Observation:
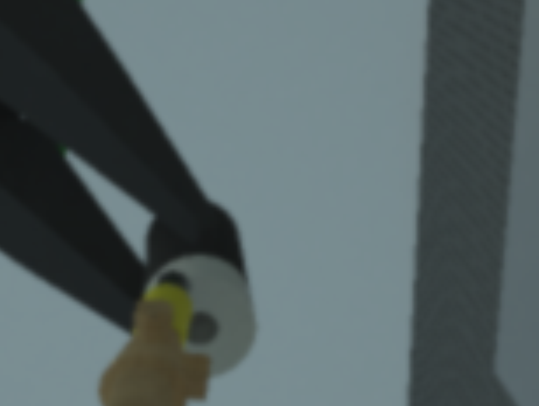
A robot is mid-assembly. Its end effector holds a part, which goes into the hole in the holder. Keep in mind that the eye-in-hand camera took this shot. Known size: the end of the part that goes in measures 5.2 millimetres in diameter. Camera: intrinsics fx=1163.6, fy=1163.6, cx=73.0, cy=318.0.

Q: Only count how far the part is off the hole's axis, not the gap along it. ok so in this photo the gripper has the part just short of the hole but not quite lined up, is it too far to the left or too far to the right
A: too far to the left

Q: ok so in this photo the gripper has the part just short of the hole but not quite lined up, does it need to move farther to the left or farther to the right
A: farther to the right

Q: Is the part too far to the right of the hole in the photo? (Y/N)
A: N

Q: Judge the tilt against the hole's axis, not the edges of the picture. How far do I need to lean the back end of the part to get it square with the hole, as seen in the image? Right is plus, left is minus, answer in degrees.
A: 7°

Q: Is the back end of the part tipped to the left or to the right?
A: left

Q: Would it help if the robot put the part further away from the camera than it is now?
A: Yes
